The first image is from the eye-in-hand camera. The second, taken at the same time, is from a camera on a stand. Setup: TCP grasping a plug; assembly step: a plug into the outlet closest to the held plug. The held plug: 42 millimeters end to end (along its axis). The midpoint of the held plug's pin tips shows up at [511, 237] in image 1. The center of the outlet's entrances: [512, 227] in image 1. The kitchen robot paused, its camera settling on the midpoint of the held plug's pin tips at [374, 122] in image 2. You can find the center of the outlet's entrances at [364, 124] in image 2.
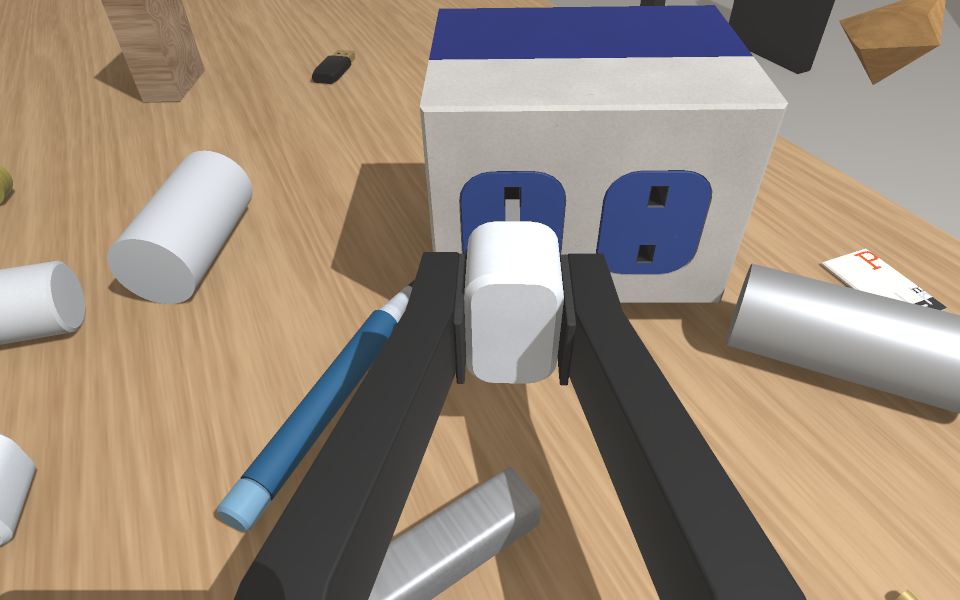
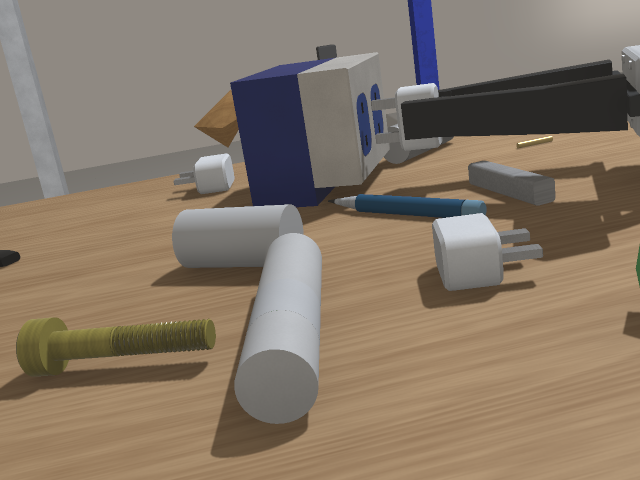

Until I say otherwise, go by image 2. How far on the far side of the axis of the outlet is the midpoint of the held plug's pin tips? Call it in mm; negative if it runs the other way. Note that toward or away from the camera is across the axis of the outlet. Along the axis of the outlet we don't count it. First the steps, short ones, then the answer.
Image 2: leading end at [374, 122], outlet at [364, 124]
Image 1: leading end at [511, 237], outlet at [512, 227]
Let g be the gap along the axis, d the offset away from image 2's camera, and s the offset downward in image 2
s ≈ -0.8 mm
In image 2 it looks 6.3 mm out along the axis: 0.97 g + 0.23 d = 6.3
In image 1 it looks -0.3 mm across the axis (right is positive): 0.98 d - 0.2 s = -0.3
Solving: g = 6.6 mm, d = -0.5 mm
Answer: -0.5
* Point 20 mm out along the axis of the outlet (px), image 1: [513, 268]
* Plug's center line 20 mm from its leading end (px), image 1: [511, 280]
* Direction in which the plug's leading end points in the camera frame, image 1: [0.03, -0.68, 0.74]
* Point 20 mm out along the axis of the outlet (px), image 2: [394, 121]
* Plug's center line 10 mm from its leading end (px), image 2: [388, 120]
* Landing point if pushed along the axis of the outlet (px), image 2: [364, 123]
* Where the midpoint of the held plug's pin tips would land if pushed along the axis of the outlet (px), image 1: [510, 224]
